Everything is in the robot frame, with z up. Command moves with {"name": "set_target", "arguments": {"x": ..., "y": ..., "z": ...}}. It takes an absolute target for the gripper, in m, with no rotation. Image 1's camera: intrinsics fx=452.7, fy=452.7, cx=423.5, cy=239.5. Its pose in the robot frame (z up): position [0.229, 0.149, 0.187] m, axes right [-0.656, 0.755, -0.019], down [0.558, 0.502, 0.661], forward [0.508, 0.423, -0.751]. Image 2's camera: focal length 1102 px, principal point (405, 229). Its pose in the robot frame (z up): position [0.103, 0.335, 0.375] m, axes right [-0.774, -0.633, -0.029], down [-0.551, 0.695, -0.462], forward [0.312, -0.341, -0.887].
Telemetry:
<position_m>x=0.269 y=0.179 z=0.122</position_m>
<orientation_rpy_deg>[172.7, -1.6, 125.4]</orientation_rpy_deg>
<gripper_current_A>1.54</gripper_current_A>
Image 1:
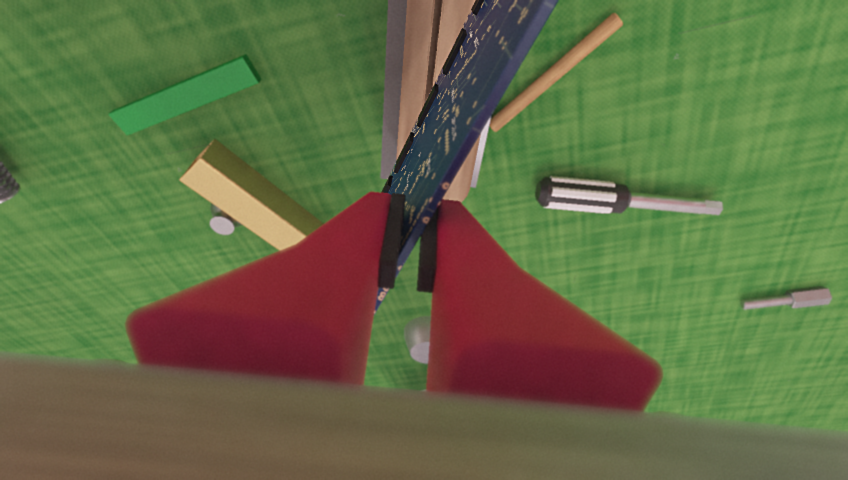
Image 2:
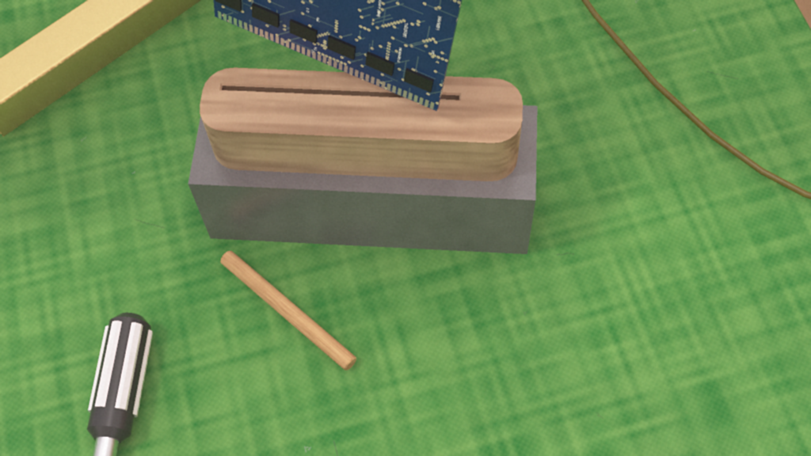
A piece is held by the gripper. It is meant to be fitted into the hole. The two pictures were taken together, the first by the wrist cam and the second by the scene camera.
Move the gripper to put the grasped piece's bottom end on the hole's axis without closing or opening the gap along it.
{"name": "set_target", "arguments": {"x": 0.265, "y": 0.178, "z": 0.122}}
